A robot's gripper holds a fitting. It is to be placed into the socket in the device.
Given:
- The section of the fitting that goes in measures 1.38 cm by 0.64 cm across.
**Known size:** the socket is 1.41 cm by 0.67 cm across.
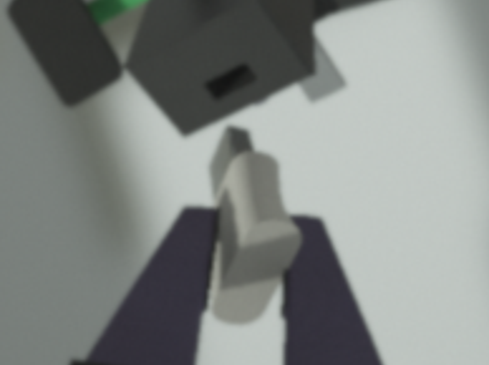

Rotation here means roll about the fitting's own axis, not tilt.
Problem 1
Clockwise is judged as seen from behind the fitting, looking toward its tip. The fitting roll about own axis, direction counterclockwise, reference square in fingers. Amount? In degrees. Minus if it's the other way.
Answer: -17
